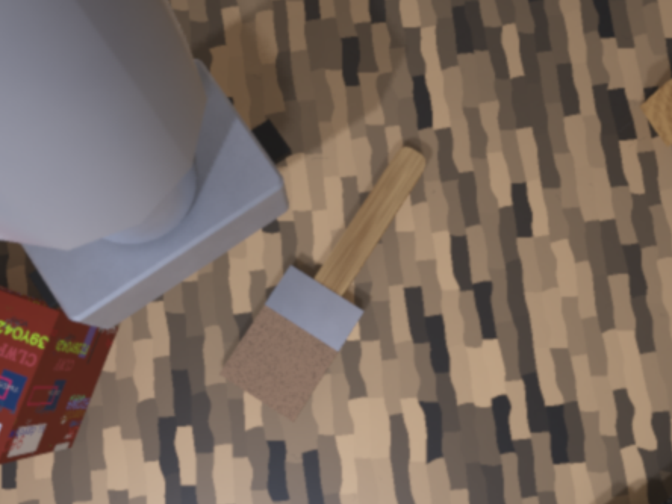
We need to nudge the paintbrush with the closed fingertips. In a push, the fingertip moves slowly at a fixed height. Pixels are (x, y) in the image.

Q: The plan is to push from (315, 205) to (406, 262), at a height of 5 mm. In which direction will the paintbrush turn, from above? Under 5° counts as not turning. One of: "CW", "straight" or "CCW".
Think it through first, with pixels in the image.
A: In the image, it goes mostly right.
The center of mass is at (322, 297).
The push's line passes above the center of mass.
Pushing right, above the center of mass, turns it clockwise.
Answer: CW
